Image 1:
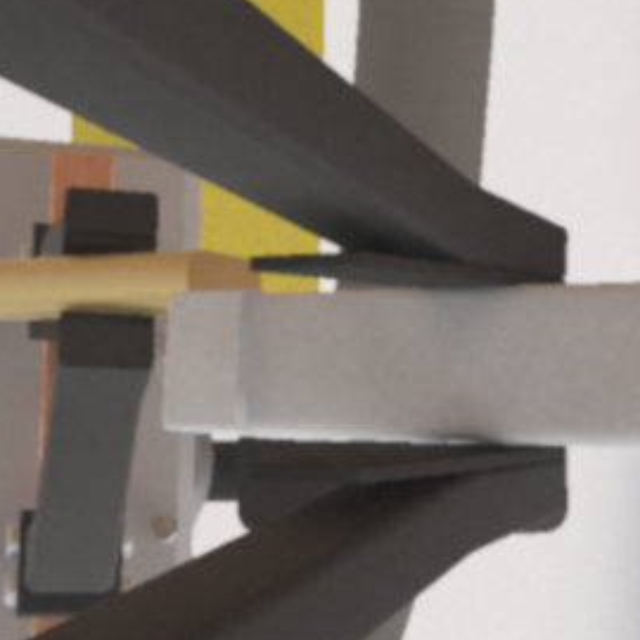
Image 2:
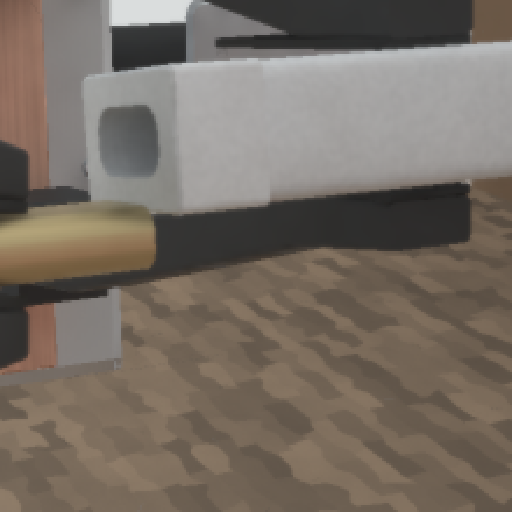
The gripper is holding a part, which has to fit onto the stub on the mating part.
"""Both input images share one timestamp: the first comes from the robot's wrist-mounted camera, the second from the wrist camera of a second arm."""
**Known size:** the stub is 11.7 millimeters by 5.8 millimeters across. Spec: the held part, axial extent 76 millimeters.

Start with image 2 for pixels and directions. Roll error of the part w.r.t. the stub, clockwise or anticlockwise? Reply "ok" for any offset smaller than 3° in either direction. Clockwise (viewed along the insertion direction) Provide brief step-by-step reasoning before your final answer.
Across its leading end, its midline runs from (122, 70) to (132, 212)
Matched to the stub, that would run from (123, 70) to (130, 212)
So it's rolled about 2° clockwise
So: ok
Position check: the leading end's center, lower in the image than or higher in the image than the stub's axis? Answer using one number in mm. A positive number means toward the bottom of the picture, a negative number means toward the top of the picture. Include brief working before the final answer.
Leading end at (127, 141), stub at (126, 233)
Gap along the axis ≈ 0.5 mm
Pushed straight on, it lands at (122, 142)
Its miss has a component of 91.0 px toward the top of the picture
Scale that way ≈ 10.79 px/mm
Offset = 91.0 / 10.79 = 8.4 mm
So: -8.4
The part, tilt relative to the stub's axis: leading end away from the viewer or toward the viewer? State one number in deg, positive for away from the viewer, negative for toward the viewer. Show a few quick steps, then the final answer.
Leading end at (127, 141)
30 mm back along its center line: (402, 117)
If it were straight, that would be at (403, 116)
The difference has a component of 1.2 px away from the viewer
At about 6.35 px/mm, that's 1.2 / 6.35 = 0.2 mm
Its rear end leans asin(0.2 / 30) = 0° that way
So: 0
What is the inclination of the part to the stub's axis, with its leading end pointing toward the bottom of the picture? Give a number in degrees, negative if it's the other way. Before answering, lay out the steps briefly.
Leading end at (127, 141)
30 mm back along its center line: (402, 117)
If it were straight, that would be at (403, 116)
The difference has a component of 0.4 px toward the bottom of the picture
At about 10.14 px/mm, that's 0.4 / 10.14 = 0.0 mm
Its rear end leans asin(0.0 / 30) = 0° that way
So: 0
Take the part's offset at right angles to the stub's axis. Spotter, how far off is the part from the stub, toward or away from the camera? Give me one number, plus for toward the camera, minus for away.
+1.0 mm
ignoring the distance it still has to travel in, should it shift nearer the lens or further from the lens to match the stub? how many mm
further from the lens, 1.0 mm
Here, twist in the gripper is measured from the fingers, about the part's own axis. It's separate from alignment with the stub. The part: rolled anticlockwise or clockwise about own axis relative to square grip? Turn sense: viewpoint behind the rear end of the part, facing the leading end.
clockwise
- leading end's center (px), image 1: (227, 368)
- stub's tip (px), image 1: (226, 283)
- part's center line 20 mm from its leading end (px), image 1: (398, 368)
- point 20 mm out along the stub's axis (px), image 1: (396, 277)
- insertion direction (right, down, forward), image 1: [-0.87, 0.00, 0.50]
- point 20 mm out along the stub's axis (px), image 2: (313, 212)
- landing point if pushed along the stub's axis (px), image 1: (223, 368)
